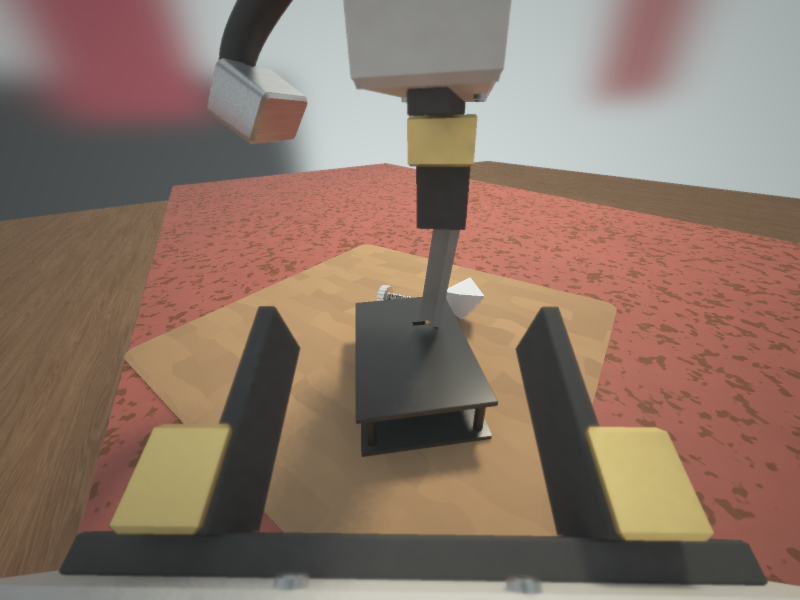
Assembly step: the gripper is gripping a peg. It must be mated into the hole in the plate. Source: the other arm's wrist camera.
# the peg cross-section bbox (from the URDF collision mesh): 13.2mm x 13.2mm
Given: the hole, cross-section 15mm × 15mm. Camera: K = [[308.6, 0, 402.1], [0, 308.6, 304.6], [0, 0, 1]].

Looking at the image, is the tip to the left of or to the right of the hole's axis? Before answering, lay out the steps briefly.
Tip at (430, 318), hole at (424, 323)
Gap along the axis ≈ 6.6 mm
Pushed straight in, it lands at (429, 327)
Its miss has a component of 5.3 px right
Scale that way ≈ 1.6 px/mm
Offset = 5.3 / 1.6 = 3.3 mm
Final answer: right

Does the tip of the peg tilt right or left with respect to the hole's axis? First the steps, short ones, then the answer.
Tip at (430, 318)
50 mm back along its center line: (443, 243)
If it were straight, that would be at (431, 240)
The difference has a component of 12.3 px right
At about 1.93 px/mm, that's 12.3 / 1.93 = 6.4 mm
Its back end leans asin(6.4 / 50) = 7° that way, so its tip points left
Final answer: left

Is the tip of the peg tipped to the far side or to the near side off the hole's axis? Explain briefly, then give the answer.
Tip at (430, 318)
50 mm back along its center line: (443, 243)
If it were straight, that would be at (431, 240)
The difference has a component of 2.3 px to the near side
At about 0.67 px/mm, that's 2.3 / 0.67 = 3.4 mm
Its back end leans asin(3.4 / 50) = 4° that way, so its tip points to the far side
Final answer: far side

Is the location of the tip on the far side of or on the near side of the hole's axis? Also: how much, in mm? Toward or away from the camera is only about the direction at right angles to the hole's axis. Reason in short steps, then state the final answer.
Tip at (430, 318), hole at (424, 323)
Gap along the axis ≈ 6.6 mm
Pushed straight in, it lands at (429, 327)
Its miss has a component of 3.7 px to the near side
Scale that way ≈ 0.92 px/mm
Offset = 3.7 / 0.92 = 4.0 mm
Final answer: near side, 4.0 mm

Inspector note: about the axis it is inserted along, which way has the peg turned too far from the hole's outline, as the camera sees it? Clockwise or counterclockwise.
clockwise
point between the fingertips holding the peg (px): (442, 222)
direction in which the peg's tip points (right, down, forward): [-0.09, 0.81, 0.58]
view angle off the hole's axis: 55°
